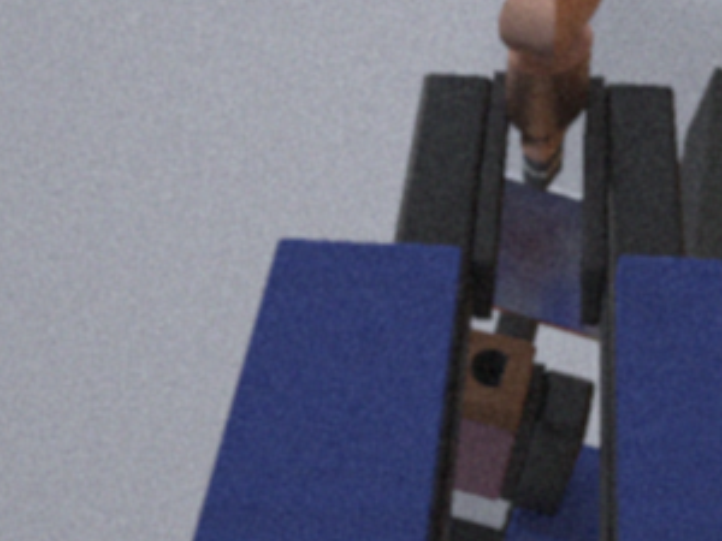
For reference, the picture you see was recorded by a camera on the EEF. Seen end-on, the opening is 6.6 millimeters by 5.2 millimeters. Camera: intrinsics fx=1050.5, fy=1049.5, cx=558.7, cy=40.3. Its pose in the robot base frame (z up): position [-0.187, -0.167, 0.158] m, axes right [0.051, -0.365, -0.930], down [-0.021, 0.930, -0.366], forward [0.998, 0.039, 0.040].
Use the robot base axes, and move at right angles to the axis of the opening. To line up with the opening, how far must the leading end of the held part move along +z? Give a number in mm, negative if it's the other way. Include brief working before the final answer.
Move right ≈ -1.5 mm, along [0.04, -0.16, -0.99]
Move to the far side ≈ -5.4 mm, along [0.76, -0.64, 0.13]
z: -1.5 × -0.99 + -5.4 × 0.13 = 0.8 mm
Final answer: 0.8

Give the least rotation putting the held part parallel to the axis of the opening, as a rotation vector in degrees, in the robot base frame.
[5, -4, 0]

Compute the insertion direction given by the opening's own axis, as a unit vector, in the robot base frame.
[0.65, 0.75, -0.10]

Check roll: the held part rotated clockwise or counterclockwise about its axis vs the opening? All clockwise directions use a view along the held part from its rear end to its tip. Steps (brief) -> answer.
Across its tip, its midline runs from [528, 170] to [558, 183]
Matched to the opening, that would run from [526, 173] to [560, 179]
So it's rolled about 17° clockwise
Final answer: clockwise

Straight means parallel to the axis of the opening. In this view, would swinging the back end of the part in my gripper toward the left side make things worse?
Yes

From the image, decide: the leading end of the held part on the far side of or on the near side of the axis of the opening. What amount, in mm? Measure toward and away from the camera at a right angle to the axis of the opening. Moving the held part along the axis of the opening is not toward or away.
5.4 mm to the far side

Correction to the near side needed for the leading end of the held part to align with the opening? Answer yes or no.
yes

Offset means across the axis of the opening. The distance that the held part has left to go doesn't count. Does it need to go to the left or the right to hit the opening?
left

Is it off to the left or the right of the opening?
right
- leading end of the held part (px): [543, 176]
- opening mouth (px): [491, 367]
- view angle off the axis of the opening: 30°
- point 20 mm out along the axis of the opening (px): [505, 300]
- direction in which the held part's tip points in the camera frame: [-0.05, 0.75, 0.67]
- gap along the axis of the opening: 43.7 mm
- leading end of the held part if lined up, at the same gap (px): [526, 204]
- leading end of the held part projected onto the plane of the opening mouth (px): [506, 341]
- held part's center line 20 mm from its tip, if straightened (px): [565, 77]
